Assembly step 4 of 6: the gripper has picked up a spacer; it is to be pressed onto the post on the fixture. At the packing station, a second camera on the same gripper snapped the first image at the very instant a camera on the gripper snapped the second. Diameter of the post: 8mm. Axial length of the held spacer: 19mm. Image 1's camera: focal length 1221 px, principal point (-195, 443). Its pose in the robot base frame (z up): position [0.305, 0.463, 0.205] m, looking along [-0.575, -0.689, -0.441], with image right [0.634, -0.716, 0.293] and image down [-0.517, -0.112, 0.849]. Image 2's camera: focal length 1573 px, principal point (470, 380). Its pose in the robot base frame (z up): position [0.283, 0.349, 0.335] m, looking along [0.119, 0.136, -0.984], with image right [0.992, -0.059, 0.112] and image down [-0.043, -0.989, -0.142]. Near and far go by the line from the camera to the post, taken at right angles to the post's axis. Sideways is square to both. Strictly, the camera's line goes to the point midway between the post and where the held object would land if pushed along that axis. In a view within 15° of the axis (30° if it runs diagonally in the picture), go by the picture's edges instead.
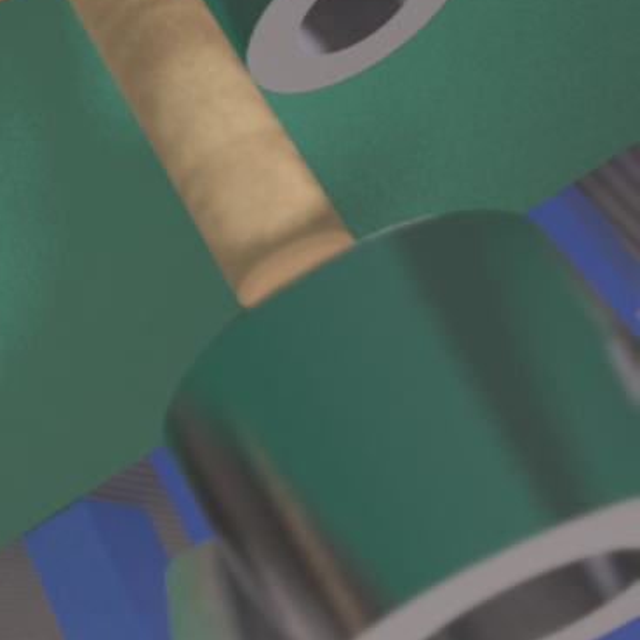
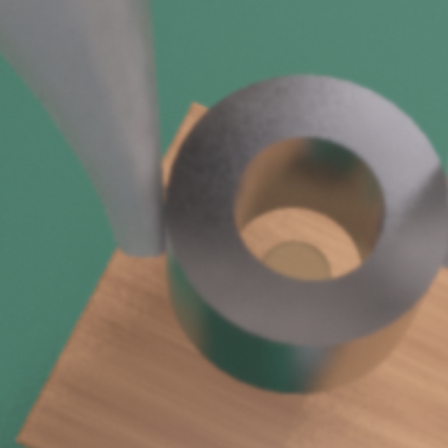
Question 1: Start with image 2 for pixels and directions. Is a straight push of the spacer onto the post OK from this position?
No. Tilt the spacer's rear end 4° left and 6° toward the bottom of the picture, pivoting on its leading end. Then guide it straight on.
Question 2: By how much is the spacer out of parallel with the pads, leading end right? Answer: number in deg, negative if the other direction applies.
-4
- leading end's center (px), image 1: (350, 356)
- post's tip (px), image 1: (299, 277)
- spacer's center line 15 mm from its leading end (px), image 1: (483, 550)
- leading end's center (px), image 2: (294, 272)
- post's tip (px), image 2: (294, 275)
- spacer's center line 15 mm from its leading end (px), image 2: (306, 223)
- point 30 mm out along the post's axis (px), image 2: (295, 204)
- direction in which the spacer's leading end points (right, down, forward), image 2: [-0.18, 0.24, 0.95]
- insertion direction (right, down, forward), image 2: [-0.11, 0.14, 0.98]
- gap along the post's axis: 6 mm
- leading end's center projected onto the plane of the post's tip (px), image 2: (294, 284)
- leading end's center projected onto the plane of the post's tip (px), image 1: (305, 280)
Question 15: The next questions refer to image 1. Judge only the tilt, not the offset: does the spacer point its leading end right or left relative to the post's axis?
left
